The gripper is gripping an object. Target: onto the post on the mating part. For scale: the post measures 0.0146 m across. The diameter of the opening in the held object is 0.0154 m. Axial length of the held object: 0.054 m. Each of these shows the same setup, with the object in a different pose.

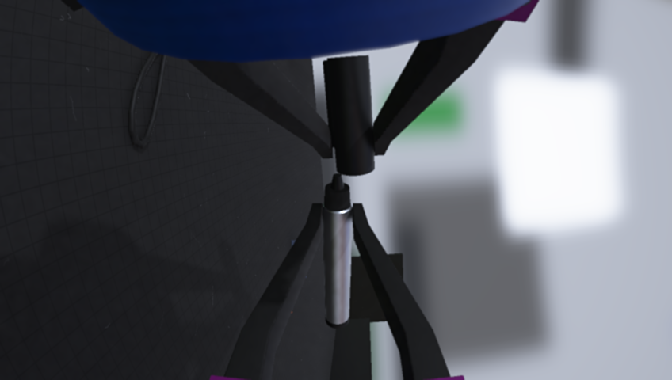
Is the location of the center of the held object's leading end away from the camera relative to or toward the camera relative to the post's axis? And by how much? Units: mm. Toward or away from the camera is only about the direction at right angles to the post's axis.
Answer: 8.5 mm toward

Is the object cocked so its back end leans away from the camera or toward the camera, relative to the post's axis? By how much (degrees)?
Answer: 3 degrees away

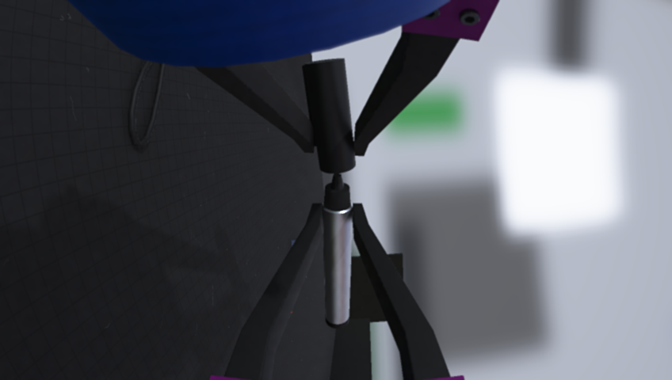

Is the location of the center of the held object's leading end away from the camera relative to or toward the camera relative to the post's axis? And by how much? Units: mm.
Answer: 0.1 mm toward

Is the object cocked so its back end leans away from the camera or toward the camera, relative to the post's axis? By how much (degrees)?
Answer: 1 degree away

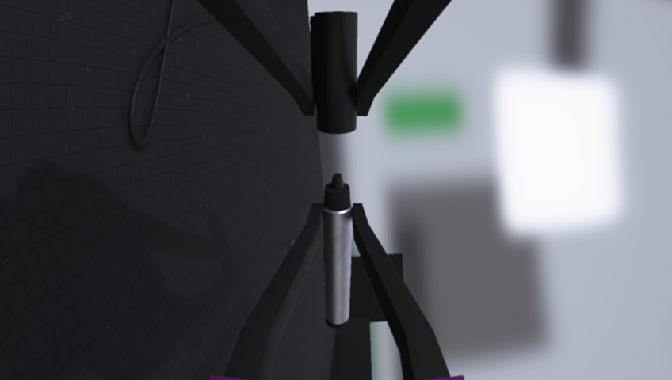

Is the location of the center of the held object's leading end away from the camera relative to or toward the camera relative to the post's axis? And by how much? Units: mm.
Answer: 5.6 mm toward

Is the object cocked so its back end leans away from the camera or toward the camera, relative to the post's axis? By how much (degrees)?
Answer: 0 degrees
